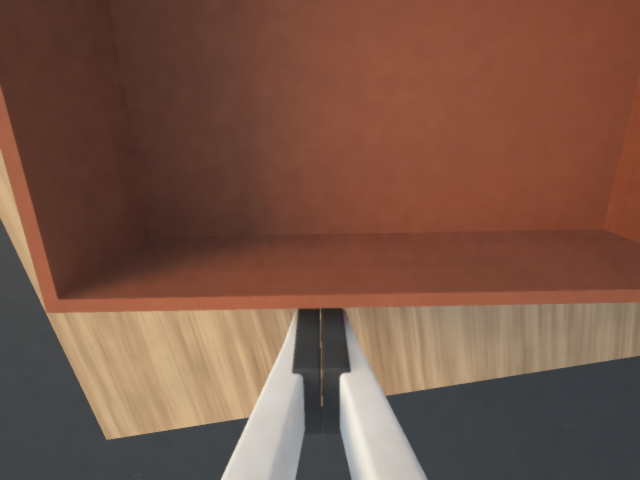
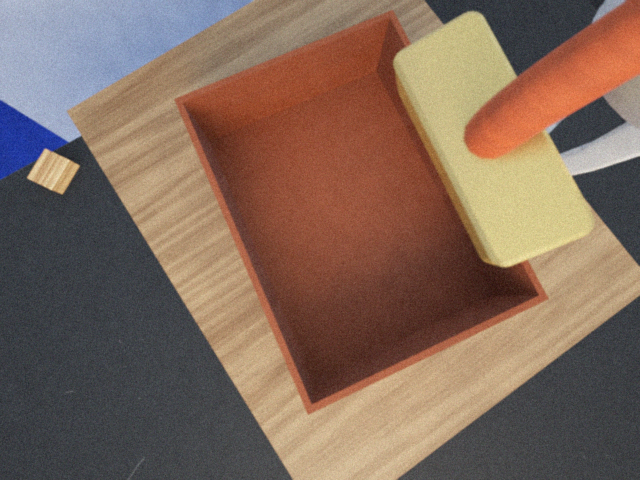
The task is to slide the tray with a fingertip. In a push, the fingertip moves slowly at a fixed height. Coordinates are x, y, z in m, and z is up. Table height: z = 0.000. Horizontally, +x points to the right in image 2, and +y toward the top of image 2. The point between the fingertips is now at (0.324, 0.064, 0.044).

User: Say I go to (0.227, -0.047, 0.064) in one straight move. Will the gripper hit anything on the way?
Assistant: Yes
